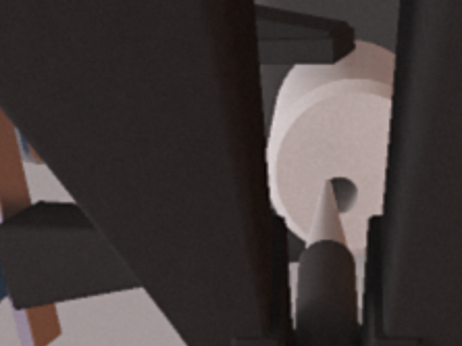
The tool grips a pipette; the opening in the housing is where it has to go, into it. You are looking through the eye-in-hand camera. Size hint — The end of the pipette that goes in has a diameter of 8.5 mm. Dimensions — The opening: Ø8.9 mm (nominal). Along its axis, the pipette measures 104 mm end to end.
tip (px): (326, 183)
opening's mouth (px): (339, 195)
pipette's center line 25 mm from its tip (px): (326, 225)
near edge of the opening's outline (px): (339, 176)
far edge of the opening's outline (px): (339, 213)
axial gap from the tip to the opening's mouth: 20.0 mm
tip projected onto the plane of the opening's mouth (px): (327, 156)
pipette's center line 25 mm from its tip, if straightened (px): (326, 225)
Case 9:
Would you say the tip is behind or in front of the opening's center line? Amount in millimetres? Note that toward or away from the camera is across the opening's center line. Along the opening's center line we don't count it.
9.3 mm in front
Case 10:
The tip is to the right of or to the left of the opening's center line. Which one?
left
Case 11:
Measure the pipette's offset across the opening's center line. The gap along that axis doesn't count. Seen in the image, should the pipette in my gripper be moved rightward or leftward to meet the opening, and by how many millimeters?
Rightward, 2.7 mm
